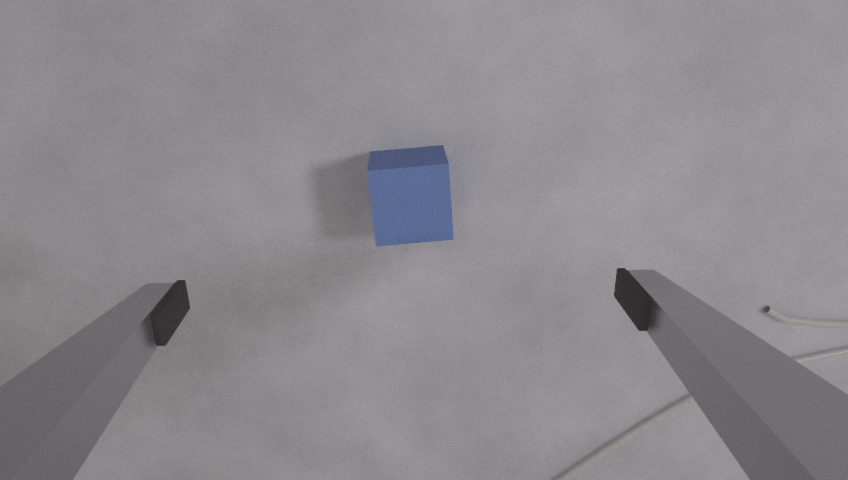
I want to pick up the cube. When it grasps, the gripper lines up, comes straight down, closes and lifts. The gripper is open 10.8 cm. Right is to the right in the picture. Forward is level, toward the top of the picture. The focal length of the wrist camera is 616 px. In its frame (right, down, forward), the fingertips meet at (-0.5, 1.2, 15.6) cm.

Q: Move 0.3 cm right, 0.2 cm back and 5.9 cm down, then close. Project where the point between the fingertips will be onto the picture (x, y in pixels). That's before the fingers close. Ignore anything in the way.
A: (409, 215)

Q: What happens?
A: It's held firmly, and lifts cleanly.
